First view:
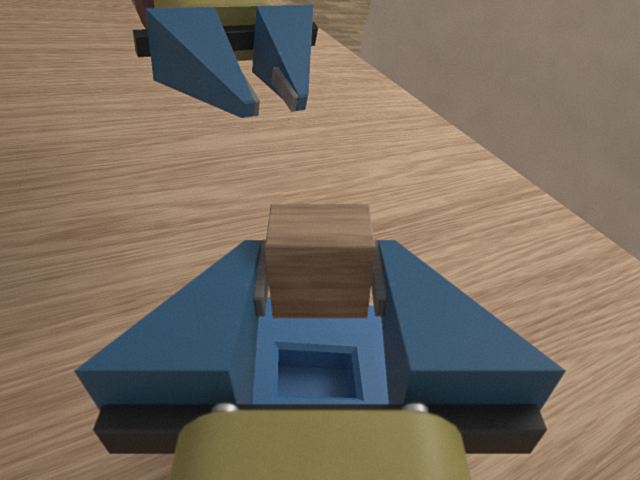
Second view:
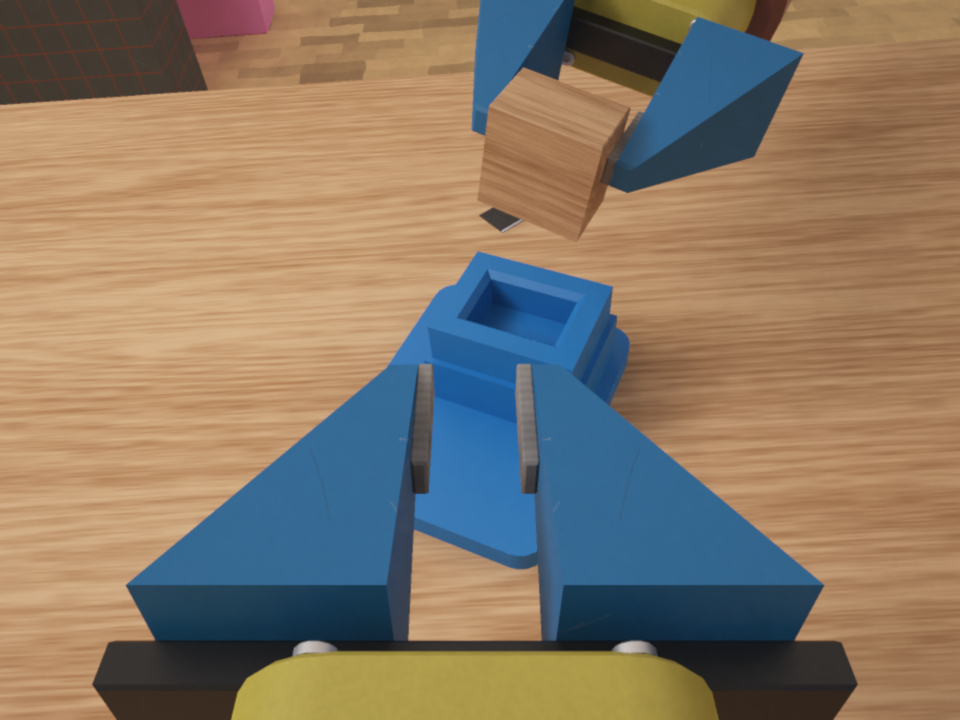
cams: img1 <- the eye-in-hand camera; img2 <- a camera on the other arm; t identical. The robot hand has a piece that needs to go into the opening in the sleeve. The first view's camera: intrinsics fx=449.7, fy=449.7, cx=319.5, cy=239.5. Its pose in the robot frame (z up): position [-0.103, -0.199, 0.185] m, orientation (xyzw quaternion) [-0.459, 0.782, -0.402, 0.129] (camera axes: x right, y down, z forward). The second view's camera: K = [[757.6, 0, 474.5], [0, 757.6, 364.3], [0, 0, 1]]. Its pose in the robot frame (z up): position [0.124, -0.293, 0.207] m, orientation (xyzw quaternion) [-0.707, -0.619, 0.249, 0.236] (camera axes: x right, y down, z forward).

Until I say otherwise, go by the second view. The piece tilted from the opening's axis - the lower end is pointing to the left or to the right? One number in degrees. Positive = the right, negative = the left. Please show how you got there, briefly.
Lower end at (540, 201)
20 mm back along its center line: (554, 138)
If it were straight, that would be at (541, 134)
The difference has a component of 12.9 px to the right
At about 4.18 px/mm, that's 12.9 / 4.18 = 3.1 mm
Its top leans asin(3.1 / 20) = 9° that way, so its lower end points to the left
Final answer: -9
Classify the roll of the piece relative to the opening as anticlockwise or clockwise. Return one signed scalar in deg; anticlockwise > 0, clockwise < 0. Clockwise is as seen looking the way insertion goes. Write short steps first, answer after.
Across its lower end, its midline runs from (492, 181) to (590, 222)
Matched to the opening, that would run from (491, 183) to (590, 220)
So it's rolled about 3° clockwise
Final answer: -3
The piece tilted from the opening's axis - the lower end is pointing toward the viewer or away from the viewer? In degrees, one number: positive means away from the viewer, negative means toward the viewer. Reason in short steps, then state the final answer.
If it were straight, the piece would be seen about 52° from end-on
It's seen about 49° from end-on
Its top leans 52 - 49 = 3° toward the viewer, so its lower end points away from the viewer
Final answer: +3
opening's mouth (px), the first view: (317, 370)
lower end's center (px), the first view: (320, 295)
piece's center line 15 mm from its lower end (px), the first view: (320, 261)
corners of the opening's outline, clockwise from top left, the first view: (279, 346), (352, 350), (357, 395), (277, 391)
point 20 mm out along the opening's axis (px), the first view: (326, 337)
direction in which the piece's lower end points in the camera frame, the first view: [0.00, 0.75, 0.66]
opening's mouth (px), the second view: (521, 306)
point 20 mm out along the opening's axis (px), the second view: (520, 257)
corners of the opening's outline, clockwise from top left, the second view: (490, 274), (577, 297), (554, 341), (465, 315)
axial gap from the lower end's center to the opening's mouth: 41.0 mm
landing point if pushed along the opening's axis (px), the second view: (539, 311)
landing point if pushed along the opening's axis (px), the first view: (301, 369)
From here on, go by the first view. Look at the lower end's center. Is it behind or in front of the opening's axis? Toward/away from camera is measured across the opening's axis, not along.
in front
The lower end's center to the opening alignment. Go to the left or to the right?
right
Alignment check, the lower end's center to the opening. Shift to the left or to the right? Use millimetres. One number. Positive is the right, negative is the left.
+5.7
